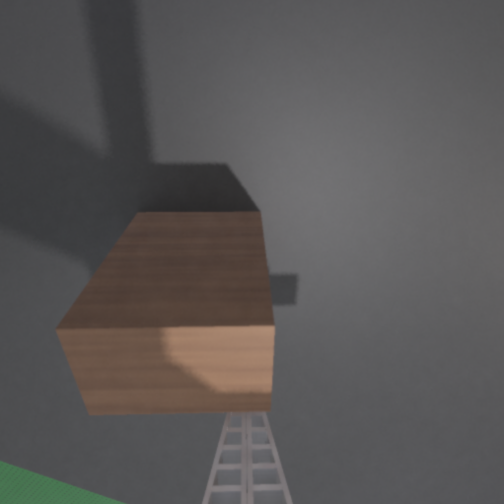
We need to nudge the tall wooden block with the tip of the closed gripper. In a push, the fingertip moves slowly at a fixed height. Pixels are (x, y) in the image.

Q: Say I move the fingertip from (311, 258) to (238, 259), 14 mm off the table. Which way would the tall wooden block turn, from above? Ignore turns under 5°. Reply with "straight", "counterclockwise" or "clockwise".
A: straight
